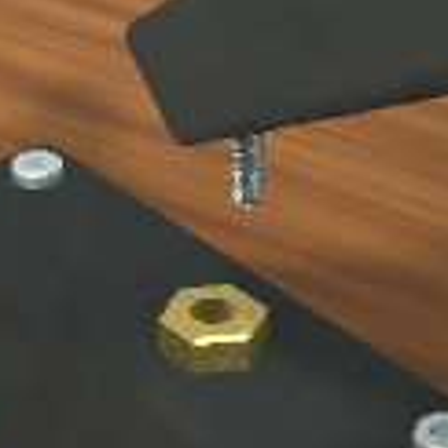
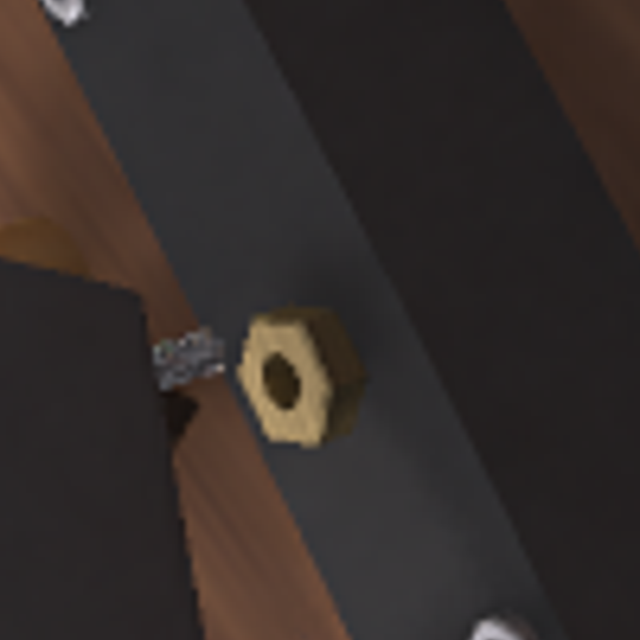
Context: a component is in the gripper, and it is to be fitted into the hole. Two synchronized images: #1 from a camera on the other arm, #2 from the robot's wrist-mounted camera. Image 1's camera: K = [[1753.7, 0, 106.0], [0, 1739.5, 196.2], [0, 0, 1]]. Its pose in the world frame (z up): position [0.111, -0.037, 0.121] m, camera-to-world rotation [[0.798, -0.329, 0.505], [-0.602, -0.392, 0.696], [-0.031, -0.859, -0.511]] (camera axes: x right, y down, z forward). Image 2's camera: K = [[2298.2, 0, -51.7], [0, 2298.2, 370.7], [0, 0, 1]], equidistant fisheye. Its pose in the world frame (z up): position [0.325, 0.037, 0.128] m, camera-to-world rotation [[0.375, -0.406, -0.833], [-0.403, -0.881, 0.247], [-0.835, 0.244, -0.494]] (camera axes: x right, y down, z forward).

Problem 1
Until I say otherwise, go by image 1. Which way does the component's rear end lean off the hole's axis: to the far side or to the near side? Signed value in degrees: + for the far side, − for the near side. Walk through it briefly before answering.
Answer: If it were straight, the component would be seen about 59° from end-on
It's seen about 58° from end-on
Its rear end leans 59 - 58 = 1° to the near side, so its leading end points to the far side
=> -1
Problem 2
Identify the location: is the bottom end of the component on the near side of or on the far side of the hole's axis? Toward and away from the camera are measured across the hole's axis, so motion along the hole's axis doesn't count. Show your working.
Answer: Image 1: leading end at [248, 198], hole at [212, 310]
Image 2: leading end at [210, 350], hole at [281, 382]
Let g be the gap along the axis, d the offset away from image 1's camera, and s the offset to the right in image 1
s ≈ 3.2 mm
In image 1 it looks 10.6 mm out along the axis: 0.82 g + 0.57 d - 0.01 s = 10.6
In image 2 it looks -3.5 mm across the axis (down is positive): -0.89 d + 0.46 s = -3.5
Solving: g = 9.1 mm, d = 5.6 mm
=> Far side
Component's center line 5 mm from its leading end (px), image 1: [248, 152]
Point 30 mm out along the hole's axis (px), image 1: [212, 19]
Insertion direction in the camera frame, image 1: [0.03, 0.86, 0.51]
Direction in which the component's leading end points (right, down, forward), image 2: [0.84, -0.26, 0.48]
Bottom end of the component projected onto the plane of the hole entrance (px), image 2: [310, 319]
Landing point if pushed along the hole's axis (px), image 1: [247, 278]
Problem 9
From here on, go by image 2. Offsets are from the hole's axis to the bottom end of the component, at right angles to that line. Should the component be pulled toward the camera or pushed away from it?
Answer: pushed
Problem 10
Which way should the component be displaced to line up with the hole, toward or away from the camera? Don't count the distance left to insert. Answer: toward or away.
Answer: away
